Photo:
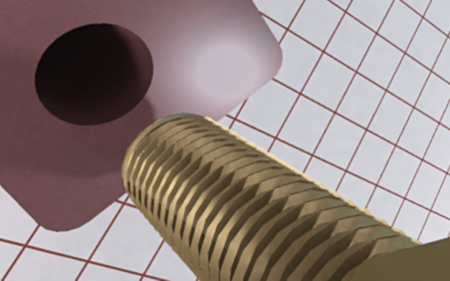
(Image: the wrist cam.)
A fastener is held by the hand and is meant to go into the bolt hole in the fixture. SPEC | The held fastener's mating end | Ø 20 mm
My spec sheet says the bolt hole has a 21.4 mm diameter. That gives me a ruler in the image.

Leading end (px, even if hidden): (176, 161)
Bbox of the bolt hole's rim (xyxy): [34, 23, 153, 125]
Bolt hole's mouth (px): (97, 74)
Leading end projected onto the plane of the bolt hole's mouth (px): (148, 138)
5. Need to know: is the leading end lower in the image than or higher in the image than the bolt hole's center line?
Lower
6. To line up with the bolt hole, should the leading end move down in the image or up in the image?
Up
